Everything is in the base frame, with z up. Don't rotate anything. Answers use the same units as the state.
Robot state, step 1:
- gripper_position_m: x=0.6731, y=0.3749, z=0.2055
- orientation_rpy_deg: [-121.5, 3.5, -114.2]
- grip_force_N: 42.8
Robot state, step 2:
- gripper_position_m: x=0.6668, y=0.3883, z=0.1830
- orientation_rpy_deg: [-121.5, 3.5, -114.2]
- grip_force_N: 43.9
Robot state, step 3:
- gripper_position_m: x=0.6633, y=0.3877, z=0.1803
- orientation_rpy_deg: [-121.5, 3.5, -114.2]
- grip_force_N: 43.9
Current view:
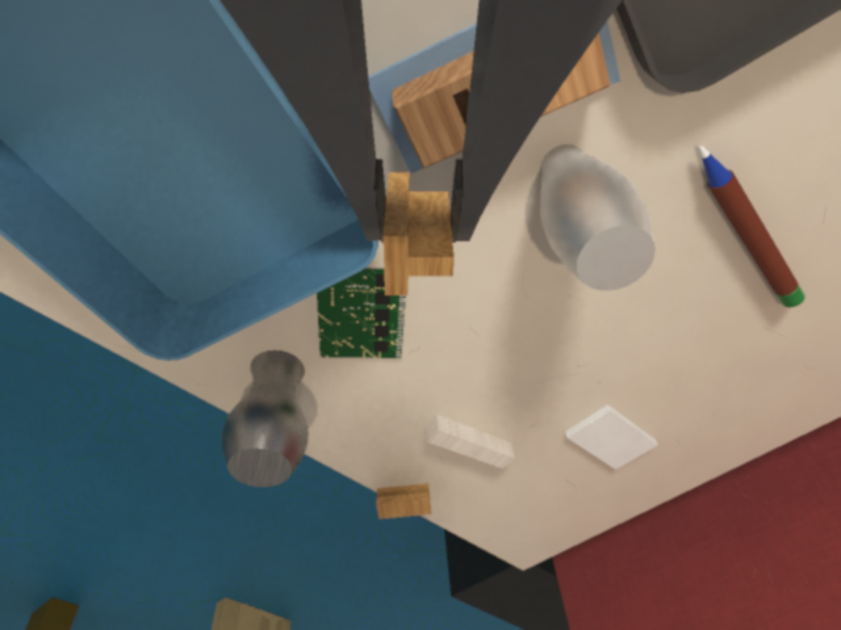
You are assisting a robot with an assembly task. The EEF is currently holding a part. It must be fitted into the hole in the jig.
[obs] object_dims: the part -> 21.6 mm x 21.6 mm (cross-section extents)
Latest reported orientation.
[-121.5, 3.5, -114.2]
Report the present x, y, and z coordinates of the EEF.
x=0.6633, y=0.3877, z=0.1803
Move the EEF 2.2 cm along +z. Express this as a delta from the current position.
x=0.0000, y=0.0000, z=0.0220
